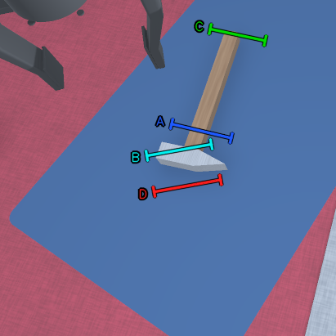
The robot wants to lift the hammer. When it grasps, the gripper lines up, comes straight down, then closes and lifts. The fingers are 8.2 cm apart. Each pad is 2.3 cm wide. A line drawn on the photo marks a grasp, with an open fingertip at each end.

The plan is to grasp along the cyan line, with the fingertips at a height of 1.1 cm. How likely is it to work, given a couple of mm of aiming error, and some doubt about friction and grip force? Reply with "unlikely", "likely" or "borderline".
likely
